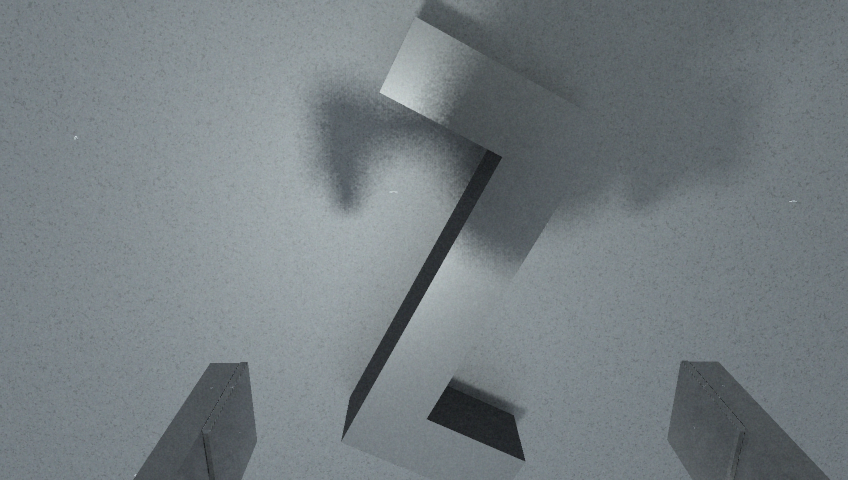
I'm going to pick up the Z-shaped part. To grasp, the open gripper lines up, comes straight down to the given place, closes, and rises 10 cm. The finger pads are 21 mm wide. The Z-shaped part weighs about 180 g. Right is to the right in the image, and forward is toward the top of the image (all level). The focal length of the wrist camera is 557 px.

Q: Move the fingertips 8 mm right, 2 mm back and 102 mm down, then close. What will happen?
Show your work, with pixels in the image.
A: Open fingertips: [346, 254] and [584, 253]
Their height above the table: 10 mm
Way in: clear.
The fingers overlap it by 21 mm from their tips.
Width at the pads: 38 mm
Once gripped, the pads press on it head-on.
Weight: about 180 g
Center of mass: [458, 282], 11 mm horizontally from the middle of where it's gripped
The pads can hold that.
Answer: It's held firmly, and lifts cleanly.
